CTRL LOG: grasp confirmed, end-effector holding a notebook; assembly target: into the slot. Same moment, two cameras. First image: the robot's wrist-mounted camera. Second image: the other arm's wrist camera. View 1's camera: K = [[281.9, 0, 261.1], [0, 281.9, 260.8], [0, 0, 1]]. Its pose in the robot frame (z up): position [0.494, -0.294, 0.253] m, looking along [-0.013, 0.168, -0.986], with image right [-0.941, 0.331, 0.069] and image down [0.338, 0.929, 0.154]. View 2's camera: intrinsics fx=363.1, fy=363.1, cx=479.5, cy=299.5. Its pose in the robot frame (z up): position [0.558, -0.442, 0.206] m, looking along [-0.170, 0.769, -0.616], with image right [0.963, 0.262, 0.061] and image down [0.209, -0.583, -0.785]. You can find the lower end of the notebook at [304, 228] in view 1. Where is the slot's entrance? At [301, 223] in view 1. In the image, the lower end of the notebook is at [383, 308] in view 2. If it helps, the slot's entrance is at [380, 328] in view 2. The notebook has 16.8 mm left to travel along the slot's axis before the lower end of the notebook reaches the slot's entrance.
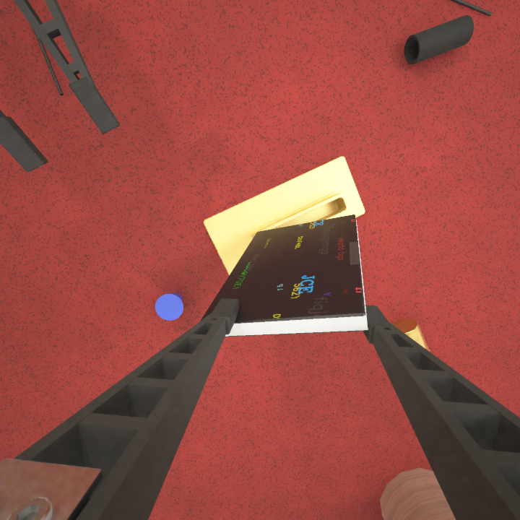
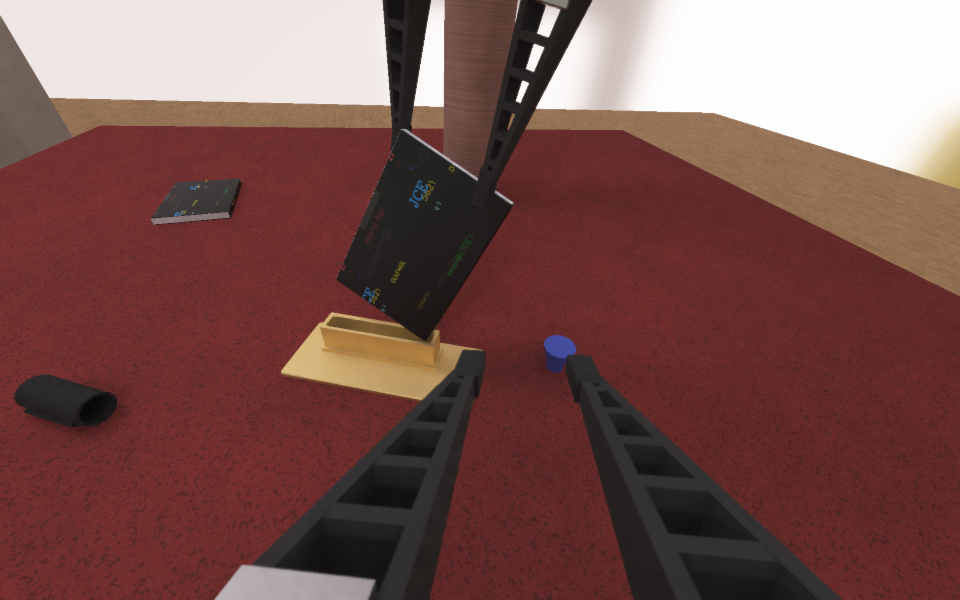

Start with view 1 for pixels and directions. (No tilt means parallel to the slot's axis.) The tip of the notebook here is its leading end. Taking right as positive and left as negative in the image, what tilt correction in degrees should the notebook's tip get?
-18°
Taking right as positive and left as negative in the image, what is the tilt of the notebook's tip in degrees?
18°
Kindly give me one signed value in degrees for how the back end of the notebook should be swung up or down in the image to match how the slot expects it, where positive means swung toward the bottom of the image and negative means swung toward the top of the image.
-21°
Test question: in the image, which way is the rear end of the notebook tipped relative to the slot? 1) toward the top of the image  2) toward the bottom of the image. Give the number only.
2
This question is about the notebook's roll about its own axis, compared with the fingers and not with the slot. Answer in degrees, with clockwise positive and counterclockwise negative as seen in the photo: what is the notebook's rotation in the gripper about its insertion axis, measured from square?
-15°
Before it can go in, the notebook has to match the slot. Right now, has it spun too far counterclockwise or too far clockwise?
clockwise
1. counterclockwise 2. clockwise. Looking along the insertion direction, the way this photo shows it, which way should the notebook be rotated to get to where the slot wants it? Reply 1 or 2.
1
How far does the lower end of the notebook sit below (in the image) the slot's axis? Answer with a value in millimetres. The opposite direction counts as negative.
3.9
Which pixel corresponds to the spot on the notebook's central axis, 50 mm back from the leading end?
[294, 261]
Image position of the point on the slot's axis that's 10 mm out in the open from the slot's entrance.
[304, 223]
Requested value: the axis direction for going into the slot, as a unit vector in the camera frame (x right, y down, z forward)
[-0.07, -0.15, 0.99]
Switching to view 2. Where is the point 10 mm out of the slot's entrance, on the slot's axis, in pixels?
[378, 318]
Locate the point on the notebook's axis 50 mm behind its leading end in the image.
[414, 250]
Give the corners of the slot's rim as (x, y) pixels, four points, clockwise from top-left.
[333, 315], [434, 332], [430, 343], [325, 325]
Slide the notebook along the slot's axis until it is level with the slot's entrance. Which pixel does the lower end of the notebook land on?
[385, 326]
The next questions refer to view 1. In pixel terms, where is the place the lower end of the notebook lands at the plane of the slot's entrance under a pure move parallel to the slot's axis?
[299, 227]
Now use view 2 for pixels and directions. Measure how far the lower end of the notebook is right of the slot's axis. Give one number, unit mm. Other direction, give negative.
4.0
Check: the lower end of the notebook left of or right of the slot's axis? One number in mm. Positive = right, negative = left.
4.0
